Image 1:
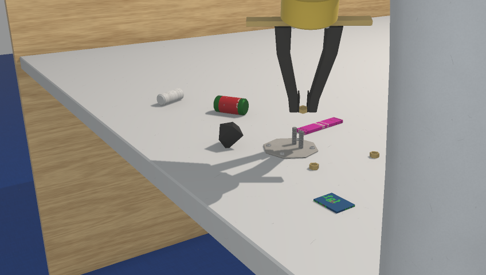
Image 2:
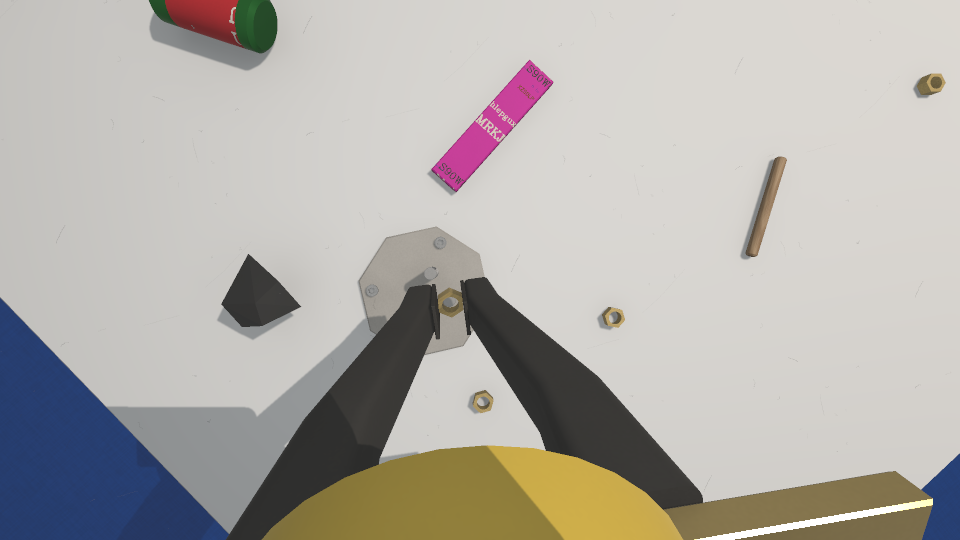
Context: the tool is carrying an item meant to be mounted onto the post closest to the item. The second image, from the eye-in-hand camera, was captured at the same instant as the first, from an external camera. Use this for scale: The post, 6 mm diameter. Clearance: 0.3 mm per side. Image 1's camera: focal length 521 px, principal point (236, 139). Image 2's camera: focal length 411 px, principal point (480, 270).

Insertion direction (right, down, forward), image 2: [-0.06, -0.02, 1.00]
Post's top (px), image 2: (449, 300)

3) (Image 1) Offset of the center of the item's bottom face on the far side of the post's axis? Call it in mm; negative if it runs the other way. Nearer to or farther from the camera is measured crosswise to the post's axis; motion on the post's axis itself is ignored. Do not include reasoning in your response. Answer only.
2.7
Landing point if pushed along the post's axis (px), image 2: (451, 294)
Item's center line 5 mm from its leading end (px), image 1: (303, 107)
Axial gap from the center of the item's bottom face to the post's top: 24.2 mm
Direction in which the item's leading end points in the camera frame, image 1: [0.03, 0.78, 0.62]
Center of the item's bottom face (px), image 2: (450, 299)
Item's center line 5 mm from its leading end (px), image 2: (450, 304)
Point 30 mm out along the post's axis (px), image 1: (302, 107)
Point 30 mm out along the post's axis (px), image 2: (448, 308)
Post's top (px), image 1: (301, 131)
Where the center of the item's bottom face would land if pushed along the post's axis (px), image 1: (302, 130)
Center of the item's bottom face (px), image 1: (302, 111)

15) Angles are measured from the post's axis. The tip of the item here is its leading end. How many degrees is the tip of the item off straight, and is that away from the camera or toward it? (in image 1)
18°, away from the camera

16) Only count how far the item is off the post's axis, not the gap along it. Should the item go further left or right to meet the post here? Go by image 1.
left

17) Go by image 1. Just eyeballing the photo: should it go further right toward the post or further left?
It should go further left.

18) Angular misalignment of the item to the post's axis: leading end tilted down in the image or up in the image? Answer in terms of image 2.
Up

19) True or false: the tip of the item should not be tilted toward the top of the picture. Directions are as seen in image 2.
True
